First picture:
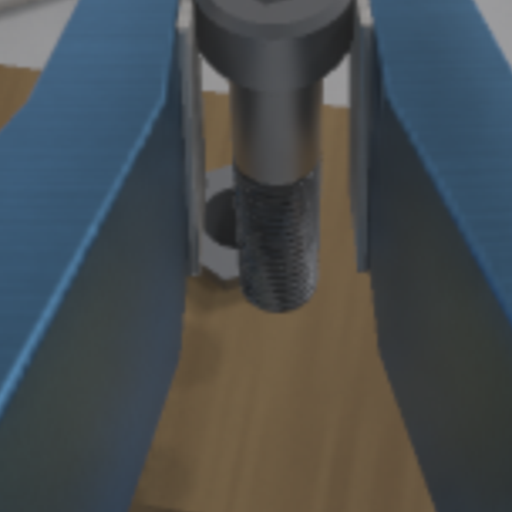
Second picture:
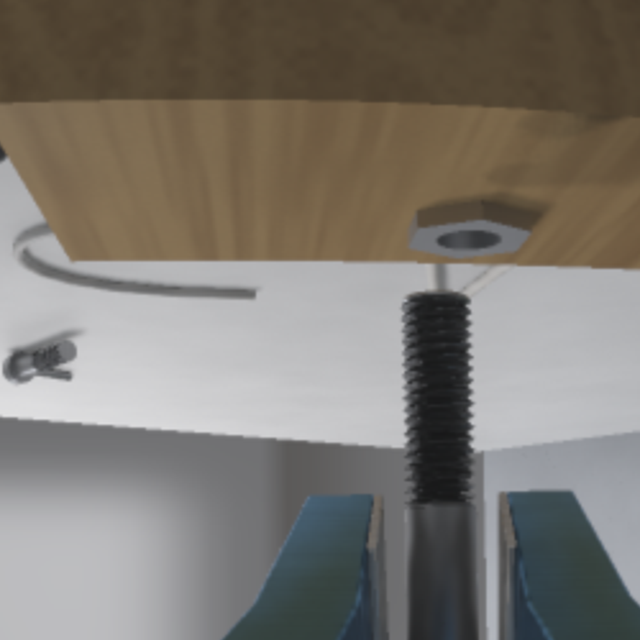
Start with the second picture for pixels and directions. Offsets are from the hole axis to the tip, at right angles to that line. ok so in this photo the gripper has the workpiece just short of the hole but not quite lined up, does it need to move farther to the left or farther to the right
farther to the right
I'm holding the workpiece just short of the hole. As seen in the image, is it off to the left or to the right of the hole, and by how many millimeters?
To the left, 4.2 mm
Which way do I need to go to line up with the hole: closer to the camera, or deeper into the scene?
Deeper into the scene.
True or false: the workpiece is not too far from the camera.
True
